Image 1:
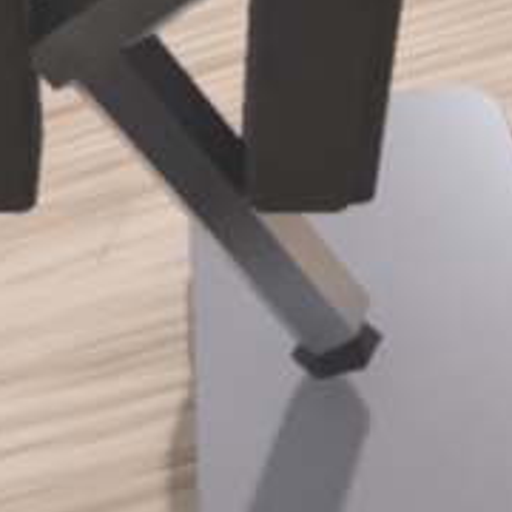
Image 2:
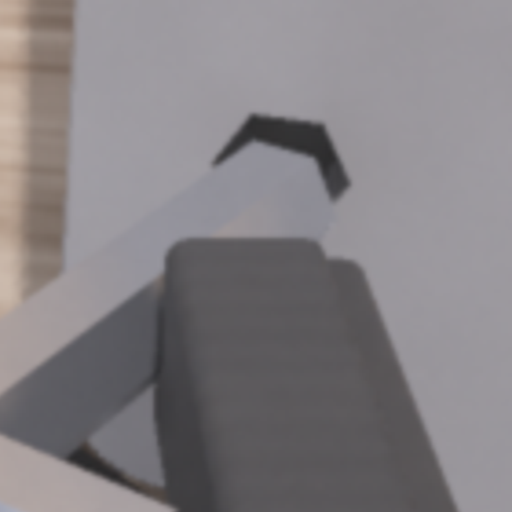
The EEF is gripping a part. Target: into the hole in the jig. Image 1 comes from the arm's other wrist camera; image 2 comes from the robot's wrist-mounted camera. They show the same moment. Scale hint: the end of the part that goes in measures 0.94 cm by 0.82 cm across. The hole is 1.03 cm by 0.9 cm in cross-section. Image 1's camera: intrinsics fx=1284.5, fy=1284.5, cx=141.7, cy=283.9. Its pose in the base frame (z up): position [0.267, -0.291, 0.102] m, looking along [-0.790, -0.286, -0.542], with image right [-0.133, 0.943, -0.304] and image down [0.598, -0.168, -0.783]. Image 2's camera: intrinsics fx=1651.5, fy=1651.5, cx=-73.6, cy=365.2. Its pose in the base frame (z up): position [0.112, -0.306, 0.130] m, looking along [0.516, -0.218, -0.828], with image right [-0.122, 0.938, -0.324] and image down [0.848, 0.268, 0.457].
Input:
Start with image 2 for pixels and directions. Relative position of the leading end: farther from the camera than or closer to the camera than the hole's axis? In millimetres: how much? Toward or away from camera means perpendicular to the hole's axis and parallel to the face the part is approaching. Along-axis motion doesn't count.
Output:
0.1 mm farther

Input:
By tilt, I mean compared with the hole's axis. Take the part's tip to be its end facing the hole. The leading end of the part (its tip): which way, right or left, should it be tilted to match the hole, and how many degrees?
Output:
Left, 19°

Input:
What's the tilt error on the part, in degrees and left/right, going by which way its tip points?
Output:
19° right
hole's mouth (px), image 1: (336, 346)
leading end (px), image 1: (335, 323)
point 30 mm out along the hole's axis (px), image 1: (267, 118)
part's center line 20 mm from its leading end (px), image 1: (229, 197)
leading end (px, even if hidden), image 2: (281, 198)
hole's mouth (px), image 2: (280, 174)
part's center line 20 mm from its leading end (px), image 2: (133, 311)
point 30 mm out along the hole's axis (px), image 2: (200, 392)
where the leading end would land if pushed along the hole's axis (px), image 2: (288, 178)
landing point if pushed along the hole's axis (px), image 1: (342, 346)

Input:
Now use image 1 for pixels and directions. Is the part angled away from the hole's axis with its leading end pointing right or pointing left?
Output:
right
